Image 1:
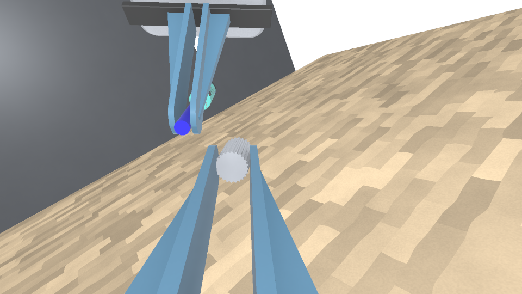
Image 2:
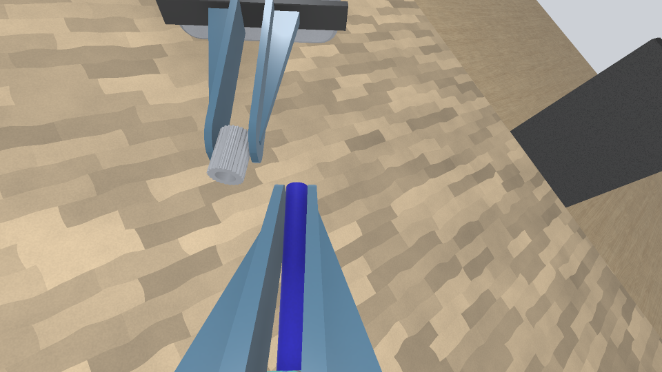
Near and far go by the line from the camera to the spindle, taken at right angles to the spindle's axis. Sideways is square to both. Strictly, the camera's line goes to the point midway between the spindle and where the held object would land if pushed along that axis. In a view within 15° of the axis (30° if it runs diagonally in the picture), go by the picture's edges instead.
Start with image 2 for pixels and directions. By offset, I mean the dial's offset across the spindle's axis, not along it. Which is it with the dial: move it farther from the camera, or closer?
Move it closer to the camera, 14.4 mm.
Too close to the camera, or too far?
Too far.
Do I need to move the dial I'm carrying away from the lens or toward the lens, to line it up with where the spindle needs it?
I need to move it toward the lens.
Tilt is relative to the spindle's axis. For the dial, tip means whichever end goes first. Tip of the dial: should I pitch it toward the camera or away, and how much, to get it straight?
Toward, 5.5°
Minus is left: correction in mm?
28.6 mm
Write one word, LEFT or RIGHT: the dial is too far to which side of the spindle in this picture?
LEFT
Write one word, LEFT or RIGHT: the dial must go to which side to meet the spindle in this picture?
RIGHT
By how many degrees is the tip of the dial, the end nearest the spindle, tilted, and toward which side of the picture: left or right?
6.4° to the left
